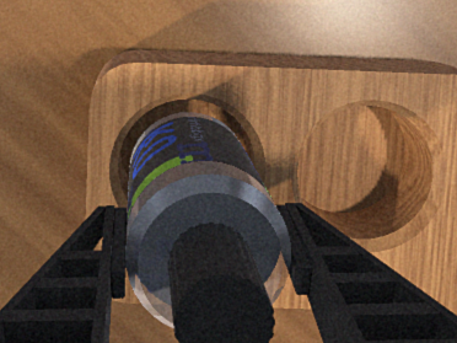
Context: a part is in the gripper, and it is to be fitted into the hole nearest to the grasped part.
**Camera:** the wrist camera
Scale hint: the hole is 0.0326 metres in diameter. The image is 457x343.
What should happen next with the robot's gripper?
It's lined up and straight, so guide it straight in.
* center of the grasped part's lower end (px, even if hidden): (187, 166)
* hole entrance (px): (187, 170)
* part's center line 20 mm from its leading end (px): (198, 212)
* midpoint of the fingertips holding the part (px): (199, 216)
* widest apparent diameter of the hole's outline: 140 px
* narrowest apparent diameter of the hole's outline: 135 px
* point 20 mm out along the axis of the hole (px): (198, 218)
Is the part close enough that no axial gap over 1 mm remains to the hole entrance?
yes
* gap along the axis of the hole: 0 mm
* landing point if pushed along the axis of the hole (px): (187, 165)
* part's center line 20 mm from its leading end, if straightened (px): (198, 212)
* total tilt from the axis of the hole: 0°
